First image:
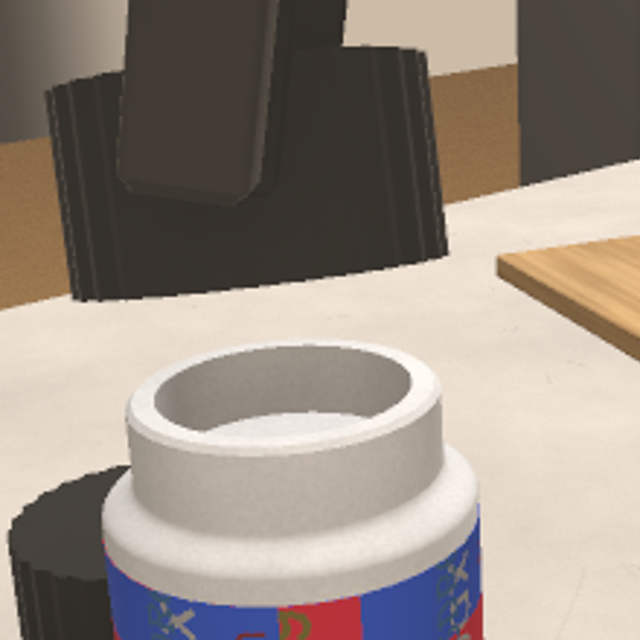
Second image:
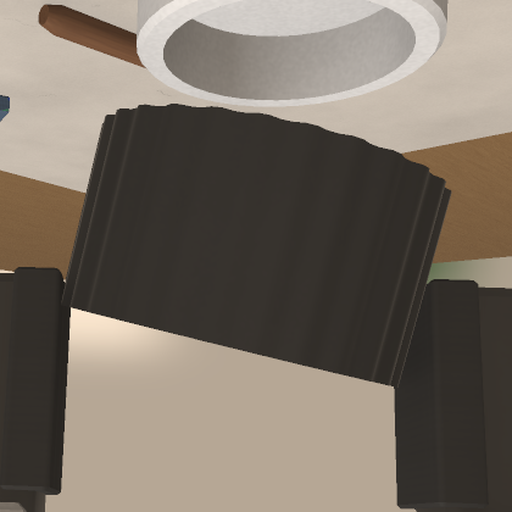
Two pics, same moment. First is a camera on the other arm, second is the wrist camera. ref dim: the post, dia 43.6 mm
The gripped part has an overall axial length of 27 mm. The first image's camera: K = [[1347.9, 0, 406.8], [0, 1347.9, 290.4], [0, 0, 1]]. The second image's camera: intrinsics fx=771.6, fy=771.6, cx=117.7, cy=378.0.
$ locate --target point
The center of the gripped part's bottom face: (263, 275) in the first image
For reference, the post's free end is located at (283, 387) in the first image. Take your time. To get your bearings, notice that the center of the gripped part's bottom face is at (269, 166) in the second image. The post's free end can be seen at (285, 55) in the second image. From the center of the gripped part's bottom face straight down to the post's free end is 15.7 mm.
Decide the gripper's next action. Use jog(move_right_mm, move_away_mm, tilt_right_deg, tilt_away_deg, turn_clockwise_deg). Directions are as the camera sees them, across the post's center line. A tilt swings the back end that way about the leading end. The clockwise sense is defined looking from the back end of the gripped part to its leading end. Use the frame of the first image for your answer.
jog(1.6, -1.7, 3, -13, 0)
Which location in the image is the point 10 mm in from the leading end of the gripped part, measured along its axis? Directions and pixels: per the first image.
(254, 202)
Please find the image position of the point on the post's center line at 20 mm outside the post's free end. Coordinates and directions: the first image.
(273, 247)
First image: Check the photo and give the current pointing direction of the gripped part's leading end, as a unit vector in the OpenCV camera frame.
[0.11, 0.99, 0.07]
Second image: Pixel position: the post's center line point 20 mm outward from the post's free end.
(280, 191)
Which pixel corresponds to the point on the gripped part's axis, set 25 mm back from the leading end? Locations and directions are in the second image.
(228, 329)
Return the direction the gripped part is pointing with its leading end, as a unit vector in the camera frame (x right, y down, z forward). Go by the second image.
[0.24, -0.97, -0.08]
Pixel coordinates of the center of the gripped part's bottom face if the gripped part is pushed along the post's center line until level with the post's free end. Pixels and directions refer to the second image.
(273, 60)
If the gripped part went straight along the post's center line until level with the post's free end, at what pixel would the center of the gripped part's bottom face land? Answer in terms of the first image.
(271, 383)
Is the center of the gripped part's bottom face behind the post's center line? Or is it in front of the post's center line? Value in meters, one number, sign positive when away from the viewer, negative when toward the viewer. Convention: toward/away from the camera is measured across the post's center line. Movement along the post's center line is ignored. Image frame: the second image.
0.0017
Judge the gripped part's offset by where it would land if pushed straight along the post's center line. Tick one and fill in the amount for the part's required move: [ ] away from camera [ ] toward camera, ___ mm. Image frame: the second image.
Toward camera, 1.7 mm
